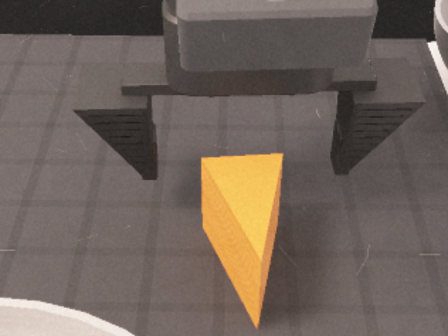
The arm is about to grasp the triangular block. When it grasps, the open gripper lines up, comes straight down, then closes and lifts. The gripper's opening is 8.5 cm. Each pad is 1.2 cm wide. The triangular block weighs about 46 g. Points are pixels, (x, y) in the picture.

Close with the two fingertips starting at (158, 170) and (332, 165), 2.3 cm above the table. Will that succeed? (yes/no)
no
